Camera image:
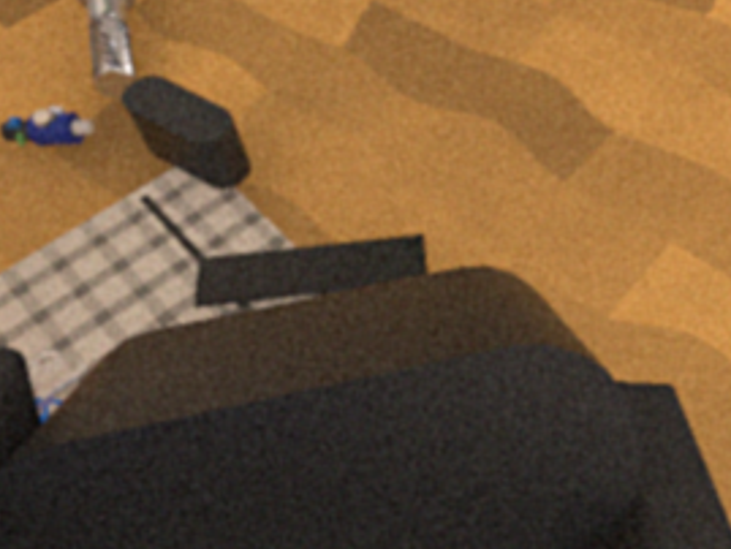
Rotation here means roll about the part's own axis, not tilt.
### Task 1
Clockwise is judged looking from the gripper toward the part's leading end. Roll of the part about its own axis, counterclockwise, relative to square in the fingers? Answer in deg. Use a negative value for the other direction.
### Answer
+17
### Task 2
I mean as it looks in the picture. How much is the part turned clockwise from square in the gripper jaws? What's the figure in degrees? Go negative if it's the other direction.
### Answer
-17
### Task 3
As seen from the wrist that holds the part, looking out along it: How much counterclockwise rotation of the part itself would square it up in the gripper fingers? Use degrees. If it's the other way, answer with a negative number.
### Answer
-17
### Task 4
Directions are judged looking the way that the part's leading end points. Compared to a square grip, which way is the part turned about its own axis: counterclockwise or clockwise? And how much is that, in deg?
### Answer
counterclockwise, 17 degrees
